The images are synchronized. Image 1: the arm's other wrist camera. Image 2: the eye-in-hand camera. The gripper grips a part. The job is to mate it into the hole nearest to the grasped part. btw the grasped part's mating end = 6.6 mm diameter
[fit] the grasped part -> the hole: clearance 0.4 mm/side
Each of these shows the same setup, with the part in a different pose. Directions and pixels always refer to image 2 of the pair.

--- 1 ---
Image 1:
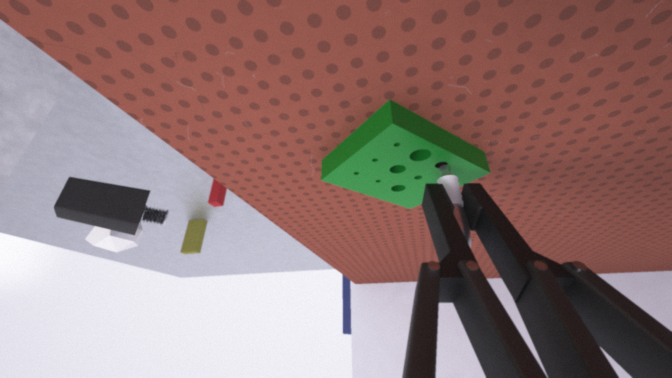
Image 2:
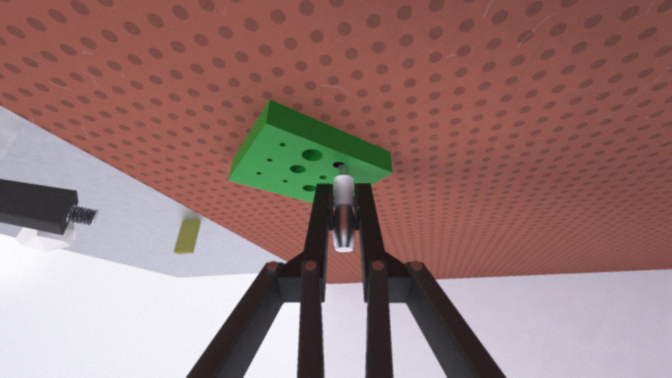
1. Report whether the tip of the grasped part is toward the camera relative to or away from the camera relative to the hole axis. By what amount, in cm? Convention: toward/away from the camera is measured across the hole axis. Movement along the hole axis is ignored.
0.25 cm away
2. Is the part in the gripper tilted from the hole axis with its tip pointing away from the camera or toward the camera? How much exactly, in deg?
0 degrees
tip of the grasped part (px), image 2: [343, 167]
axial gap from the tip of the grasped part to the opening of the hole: 0.01 cm

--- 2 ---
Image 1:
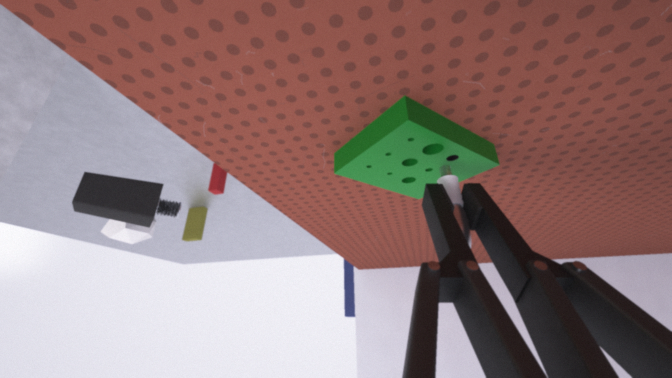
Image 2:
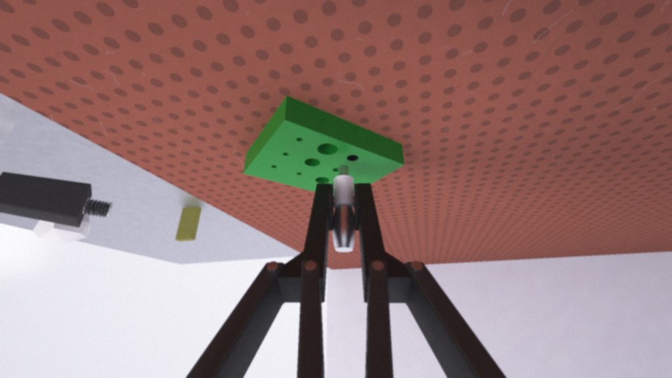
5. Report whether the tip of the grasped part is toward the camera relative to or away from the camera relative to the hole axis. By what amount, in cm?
0.01 cm away
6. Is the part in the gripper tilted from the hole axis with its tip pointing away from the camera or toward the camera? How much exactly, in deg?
3 degrees away
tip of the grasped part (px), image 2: [343, 167]
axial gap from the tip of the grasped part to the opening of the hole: 0.65 cm

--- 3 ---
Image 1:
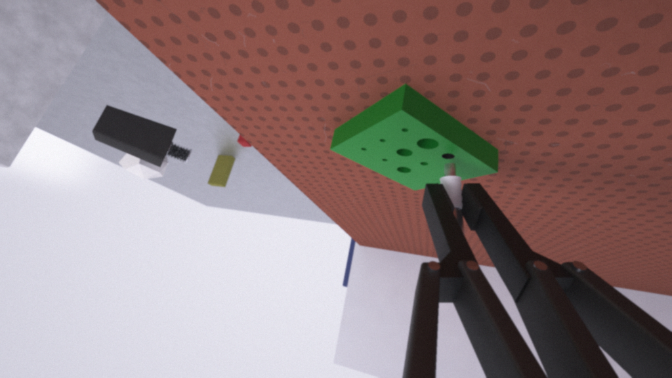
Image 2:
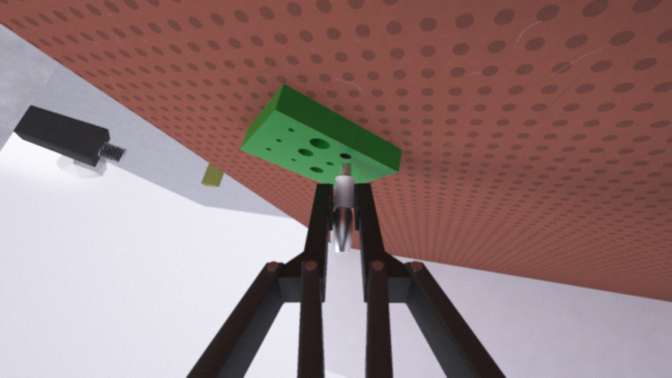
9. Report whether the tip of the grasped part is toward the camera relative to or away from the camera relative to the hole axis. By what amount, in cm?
0.01 cm toward
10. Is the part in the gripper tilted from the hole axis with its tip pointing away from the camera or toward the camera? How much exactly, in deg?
4 degrees toward
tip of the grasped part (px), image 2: [346, 164]
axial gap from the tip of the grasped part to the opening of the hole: 0.53 cm

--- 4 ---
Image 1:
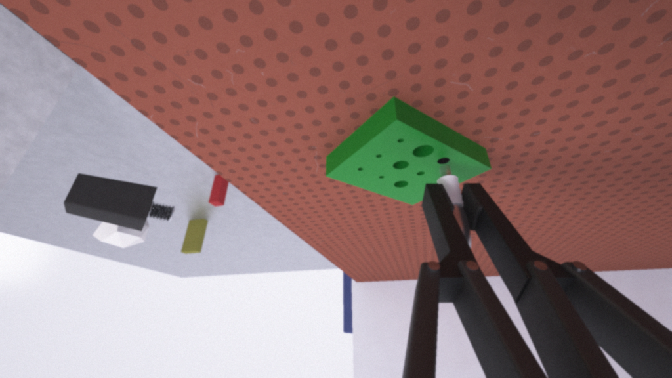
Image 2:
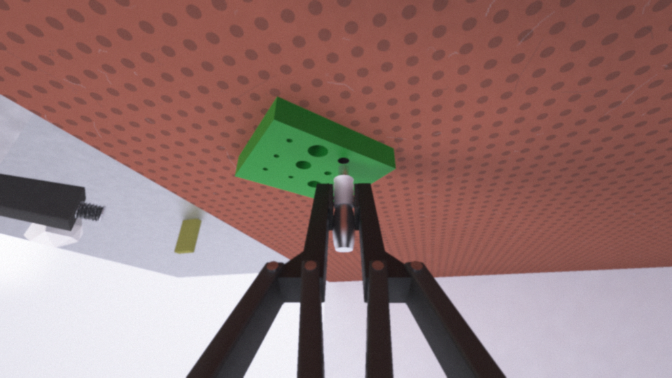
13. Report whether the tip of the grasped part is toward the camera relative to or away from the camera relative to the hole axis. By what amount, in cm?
0.00 cm
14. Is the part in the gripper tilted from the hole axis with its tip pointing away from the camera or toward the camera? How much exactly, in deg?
0 degrees
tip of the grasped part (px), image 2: [343, 167]
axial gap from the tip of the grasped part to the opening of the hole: 0.49 cm

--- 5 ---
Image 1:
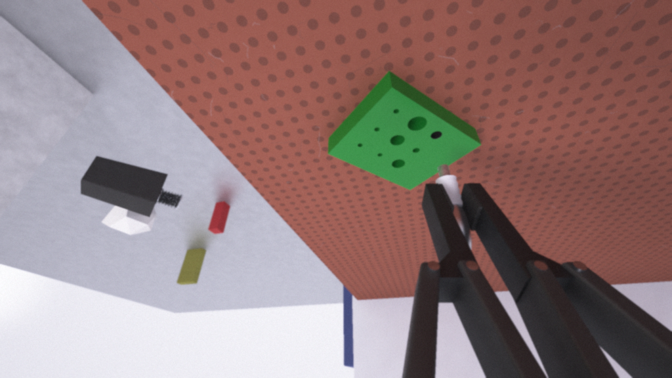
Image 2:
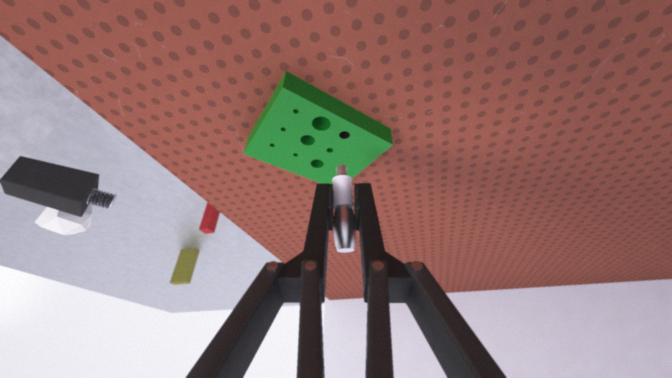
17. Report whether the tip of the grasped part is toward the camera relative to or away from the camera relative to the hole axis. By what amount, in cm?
0.24 cm toward
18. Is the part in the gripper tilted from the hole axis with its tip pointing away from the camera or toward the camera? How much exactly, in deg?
9 degrees toward
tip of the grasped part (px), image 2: [341, 166]
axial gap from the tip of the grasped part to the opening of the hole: 2.99 cm
